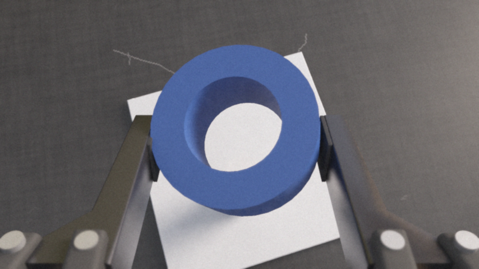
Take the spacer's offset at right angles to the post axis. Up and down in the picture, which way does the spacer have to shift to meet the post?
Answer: Down
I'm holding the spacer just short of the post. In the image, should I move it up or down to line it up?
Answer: down
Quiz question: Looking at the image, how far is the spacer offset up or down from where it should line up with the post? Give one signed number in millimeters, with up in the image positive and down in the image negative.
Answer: +7.1 mm
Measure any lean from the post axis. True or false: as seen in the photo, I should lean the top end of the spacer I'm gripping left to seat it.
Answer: False
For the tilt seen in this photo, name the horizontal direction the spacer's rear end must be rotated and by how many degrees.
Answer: Right, 11°
